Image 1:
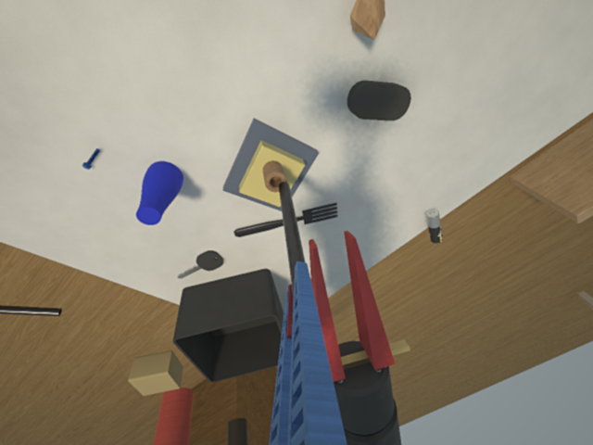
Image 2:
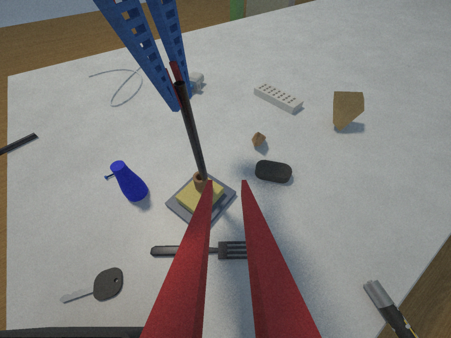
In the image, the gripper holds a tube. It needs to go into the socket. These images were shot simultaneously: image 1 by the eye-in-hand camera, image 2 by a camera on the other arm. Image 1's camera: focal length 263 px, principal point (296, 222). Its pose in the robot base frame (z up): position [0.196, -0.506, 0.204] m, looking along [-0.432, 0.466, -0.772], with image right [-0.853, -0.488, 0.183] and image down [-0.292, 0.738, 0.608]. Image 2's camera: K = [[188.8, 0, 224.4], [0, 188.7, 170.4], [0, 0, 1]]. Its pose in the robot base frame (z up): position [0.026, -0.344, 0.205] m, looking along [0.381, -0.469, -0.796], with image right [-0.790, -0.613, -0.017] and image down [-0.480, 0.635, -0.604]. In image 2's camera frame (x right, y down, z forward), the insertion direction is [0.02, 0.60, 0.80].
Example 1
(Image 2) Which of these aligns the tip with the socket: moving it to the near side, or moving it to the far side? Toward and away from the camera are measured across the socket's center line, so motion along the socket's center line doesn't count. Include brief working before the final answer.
Image 2: tip at (204, 176), socket at (200, 176)
Image 1: tip at (284, 186), socket at (276, 182)
Let g be the gap along the axis, d the offset away from image 2's camera, and s the offset to the right in image 2
s ≈ 4.5 mm
In image 2 it looks -0.9 mm out along the axis: 0.59 g + 0.8 d - 0.01 s = -0.9
In image 1 it looks 4.4 mm out along the axis: 0.5 g - 0.85 d - 0.17 s = 4.4
Solving: g = 3.8 mm, d = -3.9 mm
So: Far side
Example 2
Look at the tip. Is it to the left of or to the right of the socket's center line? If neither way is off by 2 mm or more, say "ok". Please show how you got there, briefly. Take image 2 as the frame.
Tip at (204, 176), socket at (200, 176)
Gap along the axis ≈ 3.7 mm
Pushed straight in, it lands at (204, 178)
Its miss has a component of 3.9 px right
Scale that way ≈ 0.86 px/mm
Offset = 3.9 / 0.86 = 4.5 mm
So: Right
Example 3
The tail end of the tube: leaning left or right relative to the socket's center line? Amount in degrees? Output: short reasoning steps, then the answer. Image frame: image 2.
Tip at (204, 176)
50 mm back along its center line: (195, 144)
If it were straight, that would be at (198, 145)
The difference has a component of 2.7 px left
At about 1.07 px/mm, that's 2.7 / 1.07 = 2.5 mm
Its tail end leans asin(2.5 / 50) = 3° that way, so its tip points right
So: 3 degrees left
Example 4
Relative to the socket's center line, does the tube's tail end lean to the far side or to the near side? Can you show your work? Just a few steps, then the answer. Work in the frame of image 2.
If it were straight, the tube would be seen about 36° from end-on
It's seen about 39° from end-on
Its tail end leans 39 - 36 = 3° to the far side, so its tip points to the near side
So: Far side
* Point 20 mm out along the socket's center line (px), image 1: (279, 196)
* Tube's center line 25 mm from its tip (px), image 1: (287, 204)
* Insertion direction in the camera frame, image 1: [-0.18, -0.61, 0.77]
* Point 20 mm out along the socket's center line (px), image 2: (197, 165)
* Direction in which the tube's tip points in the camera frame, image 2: [0.08, 0.63, 0.78]
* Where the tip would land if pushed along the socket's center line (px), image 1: (283, 184)
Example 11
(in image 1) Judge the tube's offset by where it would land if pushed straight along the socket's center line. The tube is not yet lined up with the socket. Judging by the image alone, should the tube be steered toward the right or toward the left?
Toward the left
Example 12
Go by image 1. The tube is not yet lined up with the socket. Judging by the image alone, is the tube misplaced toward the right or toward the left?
Toward the right
